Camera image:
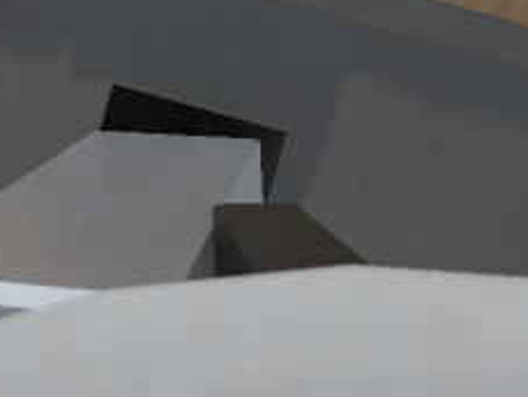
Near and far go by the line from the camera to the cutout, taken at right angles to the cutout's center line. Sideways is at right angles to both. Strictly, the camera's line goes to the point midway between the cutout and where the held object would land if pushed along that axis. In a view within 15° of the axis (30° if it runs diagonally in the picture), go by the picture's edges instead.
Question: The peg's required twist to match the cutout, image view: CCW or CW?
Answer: CW
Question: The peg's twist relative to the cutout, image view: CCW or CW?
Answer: CCW
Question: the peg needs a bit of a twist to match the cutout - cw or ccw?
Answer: cw
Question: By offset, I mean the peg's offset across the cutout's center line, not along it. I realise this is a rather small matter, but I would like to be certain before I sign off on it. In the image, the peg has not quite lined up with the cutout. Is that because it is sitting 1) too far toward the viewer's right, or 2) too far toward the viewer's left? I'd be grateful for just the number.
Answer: 2
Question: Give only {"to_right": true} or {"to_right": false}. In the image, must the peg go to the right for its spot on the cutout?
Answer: {"to_right": true}
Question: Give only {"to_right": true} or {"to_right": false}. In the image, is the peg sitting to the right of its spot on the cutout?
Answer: {"to_right": false}
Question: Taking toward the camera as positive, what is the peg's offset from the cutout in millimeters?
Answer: -0.7 mm
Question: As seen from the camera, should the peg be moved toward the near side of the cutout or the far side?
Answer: near
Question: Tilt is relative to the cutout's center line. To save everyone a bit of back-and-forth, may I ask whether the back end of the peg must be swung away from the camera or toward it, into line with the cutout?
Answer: Away
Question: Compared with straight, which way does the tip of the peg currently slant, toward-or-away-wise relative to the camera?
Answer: Away from the camera
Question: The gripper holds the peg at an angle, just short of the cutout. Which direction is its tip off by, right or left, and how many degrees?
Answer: Right, 11 degrees
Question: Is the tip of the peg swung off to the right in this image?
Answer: Yes.
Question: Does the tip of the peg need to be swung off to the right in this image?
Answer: No.
